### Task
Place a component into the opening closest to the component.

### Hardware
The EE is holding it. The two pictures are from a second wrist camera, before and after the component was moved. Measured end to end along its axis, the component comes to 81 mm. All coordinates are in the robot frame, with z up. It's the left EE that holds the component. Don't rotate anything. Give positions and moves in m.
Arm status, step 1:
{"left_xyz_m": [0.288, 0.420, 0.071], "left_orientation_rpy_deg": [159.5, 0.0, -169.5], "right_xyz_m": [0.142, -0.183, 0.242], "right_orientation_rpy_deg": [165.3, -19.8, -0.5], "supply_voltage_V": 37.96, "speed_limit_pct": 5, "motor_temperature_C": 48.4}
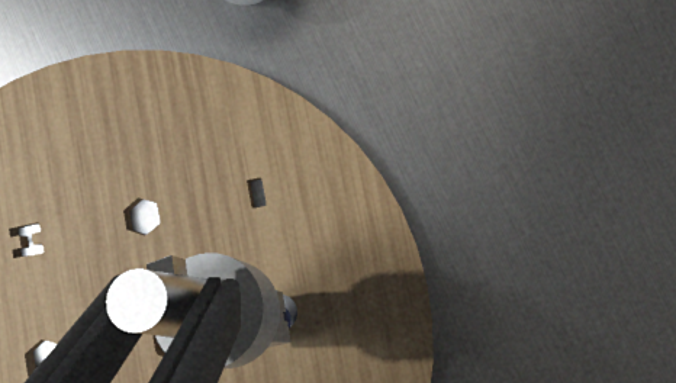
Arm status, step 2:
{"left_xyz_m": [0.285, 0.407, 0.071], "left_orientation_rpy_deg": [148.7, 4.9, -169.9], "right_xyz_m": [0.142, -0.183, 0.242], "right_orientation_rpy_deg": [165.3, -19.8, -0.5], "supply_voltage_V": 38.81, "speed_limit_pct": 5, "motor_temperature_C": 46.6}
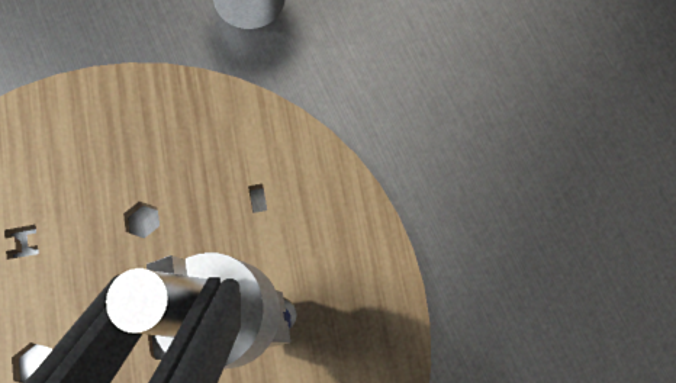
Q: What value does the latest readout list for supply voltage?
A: 38.81 V
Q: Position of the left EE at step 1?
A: [0.288, 0.420, 0.071]
